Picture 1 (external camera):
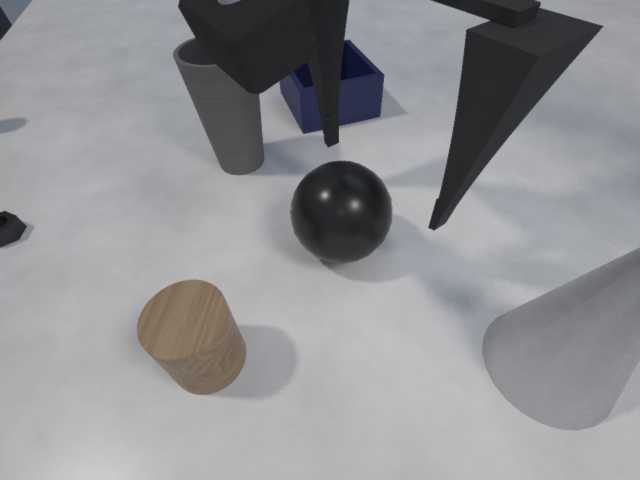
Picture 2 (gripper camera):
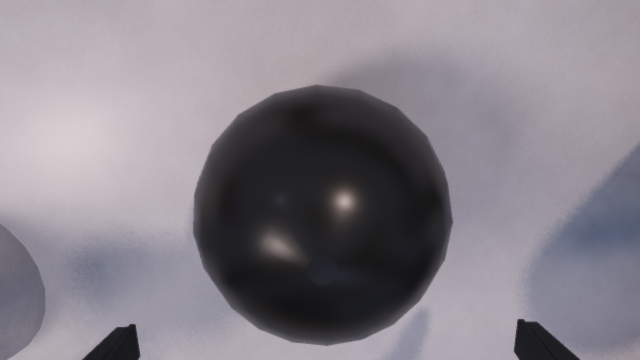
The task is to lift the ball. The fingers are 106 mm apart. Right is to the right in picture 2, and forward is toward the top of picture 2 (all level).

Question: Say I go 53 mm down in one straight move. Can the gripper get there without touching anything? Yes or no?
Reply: No
